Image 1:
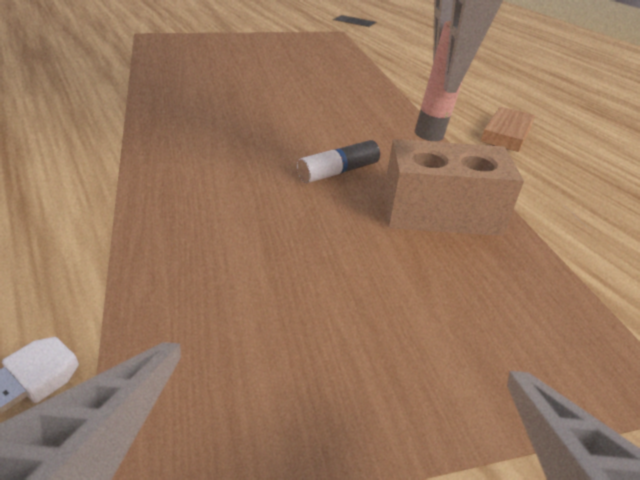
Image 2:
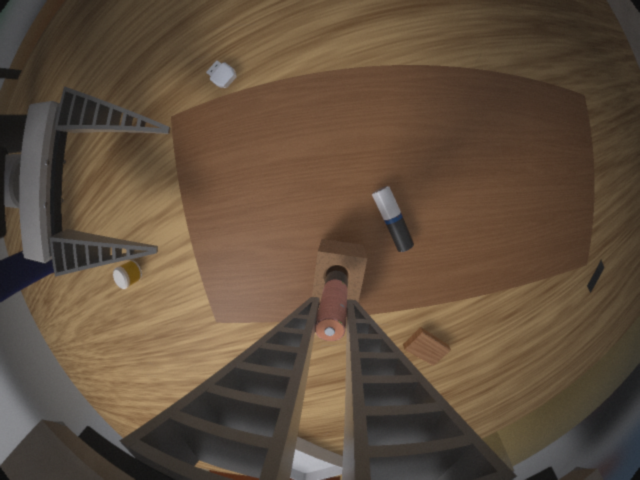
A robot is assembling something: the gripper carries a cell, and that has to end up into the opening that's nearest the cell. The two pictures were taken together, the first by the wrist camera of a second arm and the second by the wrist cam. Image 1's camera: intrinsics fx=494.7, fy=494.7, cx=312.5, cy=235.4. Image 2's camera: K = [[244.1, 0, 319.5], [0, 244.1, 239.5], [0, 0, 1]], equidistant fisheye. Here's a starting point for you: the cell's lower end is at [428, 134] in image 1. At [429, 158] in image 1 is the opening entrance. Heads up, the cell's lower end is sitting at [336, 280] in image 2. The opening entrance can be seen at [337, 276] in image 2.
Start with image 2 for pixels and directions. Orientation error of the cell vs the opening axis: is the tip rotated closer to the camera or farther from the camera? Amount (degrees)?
3 degrees closer
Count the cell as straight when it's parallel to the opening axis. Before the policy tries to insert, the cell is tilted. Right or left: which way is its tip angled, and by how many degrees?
Right, 2 degrees
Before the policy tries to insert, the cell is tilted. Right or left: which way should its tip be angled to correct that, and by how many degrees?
Left, 2 degrees
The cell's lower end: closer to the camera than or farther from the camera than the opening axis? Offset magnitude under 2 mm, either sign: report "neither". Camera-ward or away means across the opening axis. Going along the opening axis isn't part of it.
Closer
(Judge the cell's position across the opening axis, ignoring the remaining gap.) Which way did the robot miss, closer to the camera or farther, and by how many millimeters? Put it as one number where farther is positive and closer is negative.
-2.8 mm
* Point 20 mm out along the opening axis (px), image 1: [437, 120]
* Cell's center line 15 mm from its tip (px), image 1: [437, 105]
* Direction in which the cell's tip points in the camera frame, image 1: [-0.12, 0.76, 0.64]
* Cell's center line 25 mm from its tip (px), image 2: [333, 301]
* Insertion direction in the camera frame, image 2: [0.09, -0.26, 0.96]
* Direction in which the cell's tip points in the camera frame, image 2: [0.12, -0.31, 0.94]
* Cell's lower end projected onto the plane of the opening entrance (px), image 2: [337, 272]
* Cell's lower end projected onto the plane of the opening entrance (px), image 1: [423, 158]
